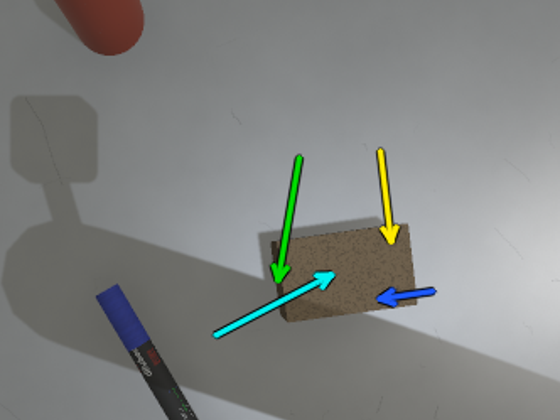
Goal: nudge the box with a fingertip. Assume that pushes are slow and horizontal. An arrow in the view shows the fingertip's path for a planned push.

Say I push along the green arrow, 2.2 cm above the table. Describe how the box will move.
It slides, and turns counterclockwise by about 35° (seen from above).

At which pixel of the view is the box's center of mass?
(340, 271)

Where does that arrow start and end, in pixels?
From (299, 157) to (278, 279)
